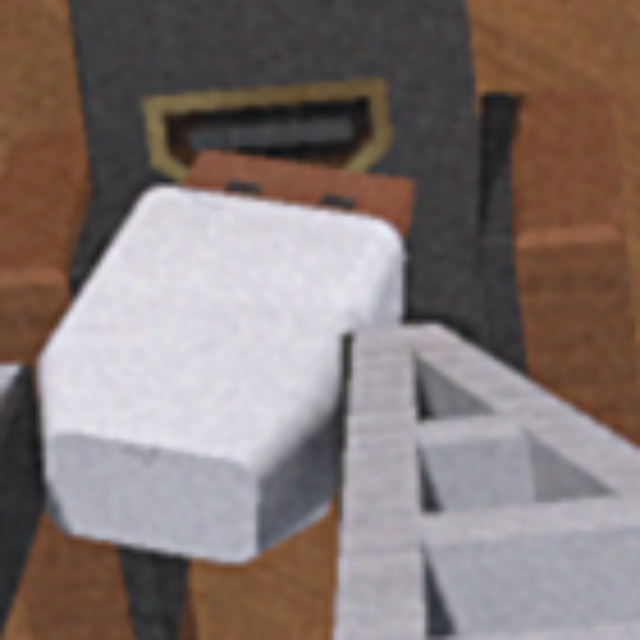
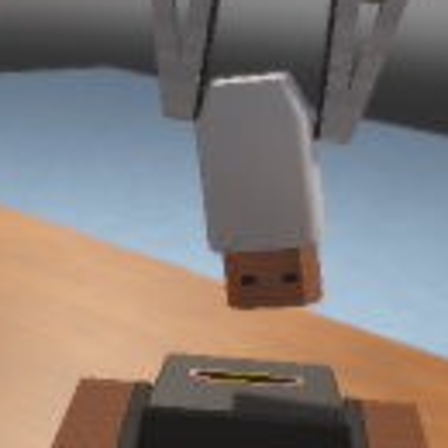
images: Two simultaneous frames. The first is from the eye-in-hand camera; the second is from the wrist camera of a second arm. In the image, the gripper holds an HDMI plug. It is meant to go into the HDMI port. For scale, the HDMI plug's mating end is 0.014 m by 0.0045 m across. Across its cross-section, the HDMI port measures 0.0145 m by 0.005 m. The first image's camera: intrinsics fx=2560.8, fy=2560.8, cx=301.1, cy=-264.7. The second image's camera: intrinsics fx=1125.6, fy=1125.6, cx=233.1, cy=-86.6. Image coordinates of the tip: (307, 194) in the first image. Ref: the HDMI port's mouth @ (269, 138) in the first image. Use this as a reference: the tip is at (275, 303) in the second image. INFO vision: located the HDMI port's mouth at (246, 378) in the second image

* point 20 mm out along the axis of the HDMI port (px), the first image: (234, 238)
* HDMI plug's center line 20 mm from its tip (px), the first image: (220, 361)
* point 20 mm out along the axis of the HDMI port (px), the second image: (255, 236)
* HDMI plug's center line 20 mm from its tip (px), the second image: (259, 168)
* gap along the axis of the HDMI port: 11 mm
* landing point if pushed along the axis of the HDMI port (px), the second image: (270, 381)
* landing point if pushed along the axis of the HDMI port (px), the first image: (321, 142)
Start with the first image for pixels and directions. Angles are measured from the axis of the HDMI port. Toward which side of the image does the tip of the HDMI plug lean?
Right
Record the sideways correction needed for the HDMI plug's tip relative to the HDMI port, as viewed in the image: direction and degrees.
Left, 6°
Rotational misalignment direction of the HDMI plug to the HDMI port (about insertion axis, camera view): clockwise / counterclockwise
clockwise
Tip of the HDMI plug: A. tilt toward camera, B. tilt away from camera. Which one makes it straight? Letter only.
B
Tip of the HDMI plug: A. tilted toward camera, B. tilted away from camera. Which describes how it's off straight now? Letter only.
A
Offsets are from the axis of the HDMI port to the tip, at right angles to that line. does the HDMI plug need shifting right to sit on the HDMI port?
no
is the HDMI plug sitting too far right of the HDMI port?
yes
